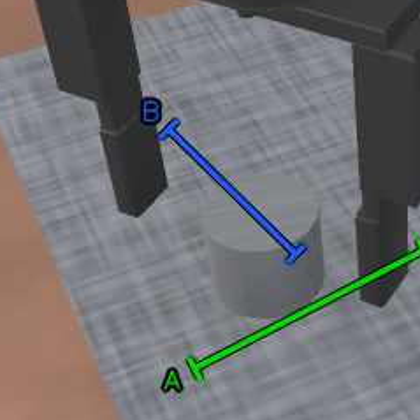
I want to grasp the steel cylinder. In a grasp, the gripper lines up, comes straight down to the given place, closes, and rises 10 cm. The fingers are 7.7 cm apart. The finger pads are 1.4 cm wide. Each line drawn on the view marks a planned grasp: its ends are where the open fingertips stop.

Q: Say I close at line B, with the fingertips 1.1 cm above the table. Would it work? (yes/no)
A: no
